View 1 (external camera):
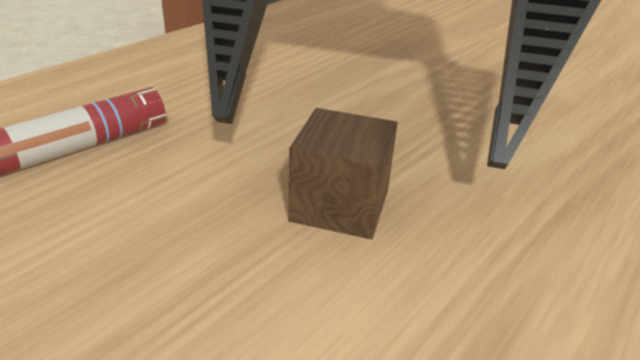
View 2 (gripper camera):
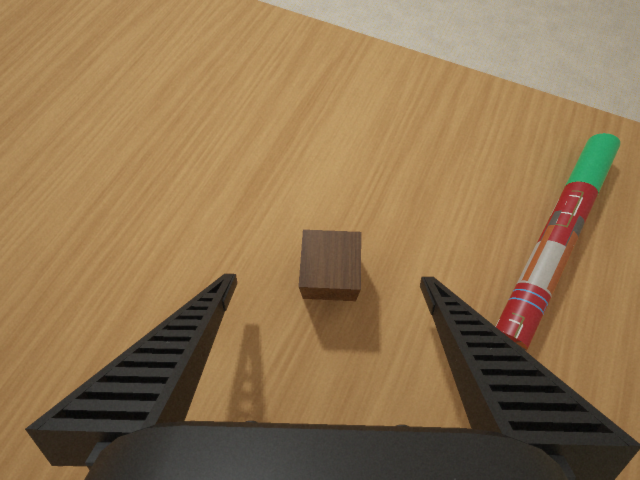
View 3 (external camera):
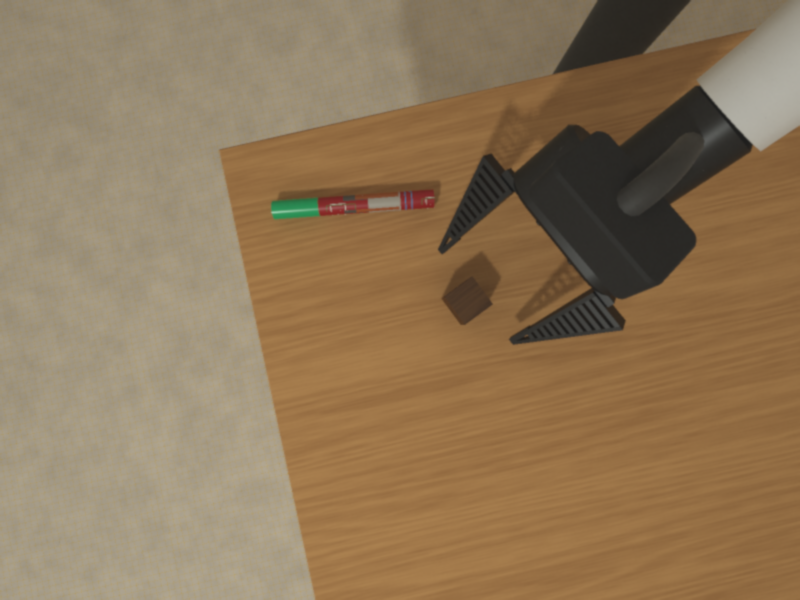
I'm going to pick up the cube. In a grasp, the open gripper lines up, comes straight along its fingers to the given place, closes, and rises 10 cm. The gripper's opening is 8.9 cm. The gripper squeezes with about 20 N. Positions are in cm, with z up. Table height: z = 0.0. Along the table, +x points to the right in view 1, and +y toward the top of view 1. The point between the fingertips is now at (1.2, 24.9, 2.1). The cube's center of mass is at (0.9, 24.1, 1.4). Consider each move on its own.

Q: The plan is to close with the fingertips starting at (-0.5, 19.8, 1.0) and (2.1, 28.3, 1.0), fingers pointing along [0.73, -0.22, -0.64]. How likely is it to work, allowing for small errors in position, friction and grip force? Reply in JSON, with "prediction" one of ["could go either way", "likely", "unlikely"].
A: {"prediction": "likely"}

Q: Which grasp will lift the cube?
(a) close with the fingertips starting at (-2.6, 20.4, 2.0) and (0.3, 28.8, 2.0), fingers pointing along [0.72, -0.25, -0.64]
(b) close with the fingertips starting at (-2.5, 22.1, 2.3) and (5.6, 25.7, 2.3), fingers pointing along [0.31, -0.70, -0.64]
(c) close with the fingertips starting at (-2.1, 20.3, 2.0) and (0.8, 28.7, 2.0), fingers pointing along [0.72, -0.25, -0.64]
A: (b)

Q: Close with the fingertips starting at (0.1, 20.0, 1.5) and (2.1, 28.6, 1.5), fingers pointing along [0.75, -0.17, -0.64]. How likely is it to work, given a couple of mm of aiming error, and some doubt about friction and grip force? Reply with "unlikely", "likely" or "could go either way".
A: likely

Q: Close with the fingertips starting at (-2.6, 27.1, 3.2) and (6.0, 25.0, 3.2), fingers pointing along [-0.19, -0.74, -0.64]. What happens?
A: The fingers miss it, and close on air.

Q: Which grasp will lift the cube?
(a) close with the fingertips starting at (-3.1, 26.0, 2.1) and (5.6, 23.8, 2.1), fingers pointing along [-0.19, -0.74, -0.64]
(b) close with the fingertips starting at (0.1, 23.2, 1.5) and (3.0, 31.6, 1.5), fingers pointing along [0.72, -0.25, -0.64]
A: (a)
